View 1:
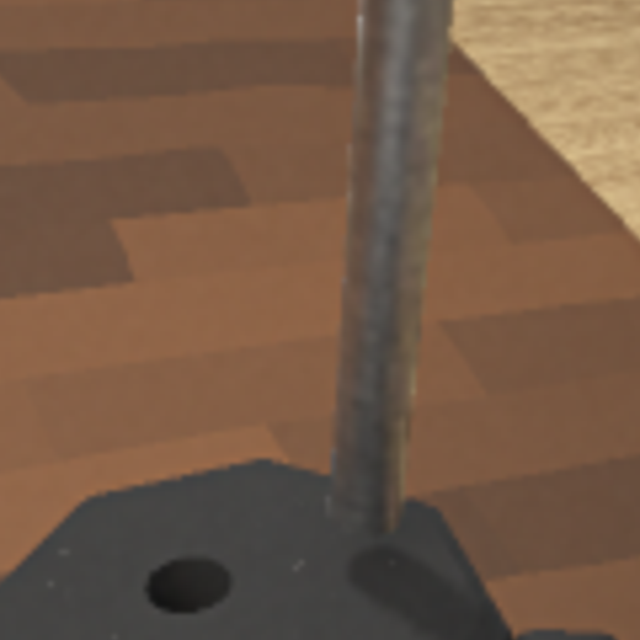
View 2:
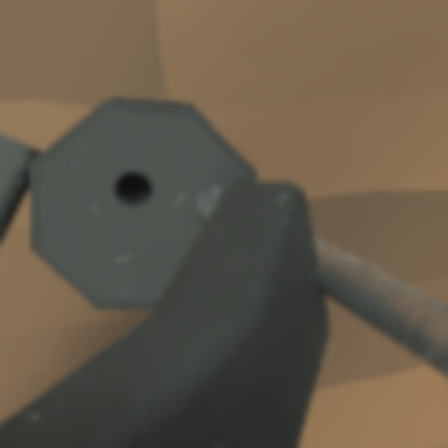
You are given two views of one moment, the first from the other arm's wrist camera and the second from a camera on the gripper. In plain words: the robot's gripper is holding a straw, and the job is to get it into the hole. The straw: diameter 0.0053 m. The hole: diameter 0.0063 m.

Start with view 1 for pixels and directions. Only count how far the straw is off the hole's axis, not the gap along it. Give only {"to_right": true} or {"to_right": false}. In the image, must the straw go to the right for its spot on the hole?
{"to_right": false}

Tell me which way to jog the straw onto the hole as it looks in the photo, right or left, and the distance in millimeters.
Left, 13.2 millimeters

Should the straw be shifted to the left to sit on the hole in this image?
Yes

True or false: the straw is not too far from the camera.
False

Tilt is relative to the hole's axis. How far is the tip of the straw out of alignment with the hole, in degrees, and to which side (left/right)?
7 degrees, left

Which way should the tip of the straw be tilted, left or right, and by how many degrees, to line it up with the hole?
Right, 7 degrees

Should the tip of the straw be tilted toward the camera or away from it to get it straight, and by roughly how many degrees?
Away from the camera, 2°

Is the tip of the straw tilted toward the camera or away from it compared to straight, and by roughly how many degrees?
Toward the camera, 2°
